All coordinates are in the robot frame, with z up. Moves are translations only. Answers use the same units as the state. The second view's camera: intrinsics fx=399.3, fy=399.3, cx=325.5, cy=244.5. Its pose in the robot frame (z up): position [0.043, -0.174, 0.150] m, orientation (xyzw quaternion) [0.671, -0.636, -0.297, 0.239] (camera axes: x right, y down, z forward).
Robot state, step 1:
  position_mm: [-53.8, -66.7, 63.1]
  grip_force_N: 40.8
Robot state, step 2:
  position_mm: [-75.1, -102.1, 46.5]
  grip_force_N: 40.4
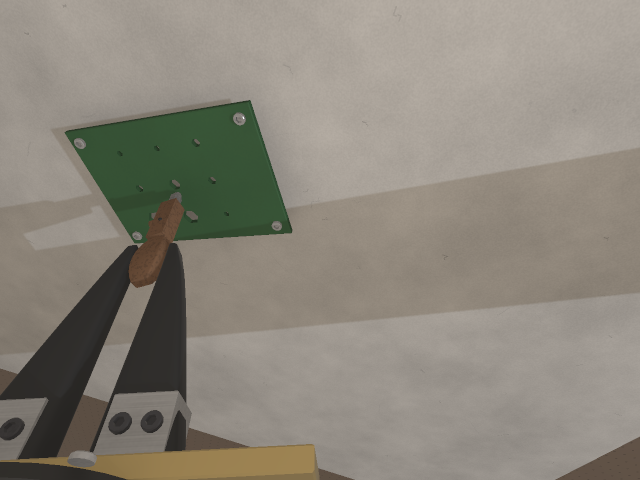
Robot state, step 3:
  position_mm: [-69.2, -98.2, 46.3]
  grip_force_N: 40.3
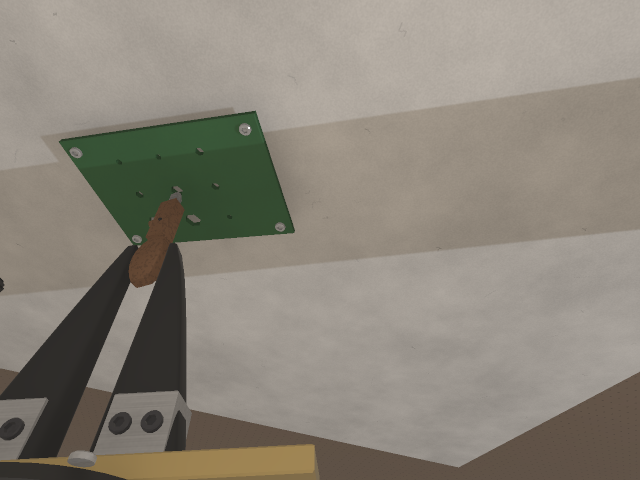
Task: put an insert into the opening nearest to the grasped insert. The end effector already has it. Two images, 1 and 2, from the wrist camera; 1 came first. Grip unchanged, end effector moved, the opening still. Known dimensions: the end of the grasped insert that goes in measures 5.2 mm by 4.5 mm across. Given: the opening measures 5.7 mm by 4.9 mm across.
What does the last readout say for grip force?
40.3 N

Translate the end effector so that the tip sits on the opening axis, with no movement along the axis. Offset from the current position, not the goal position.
[1.5, 0.3, 0.0]
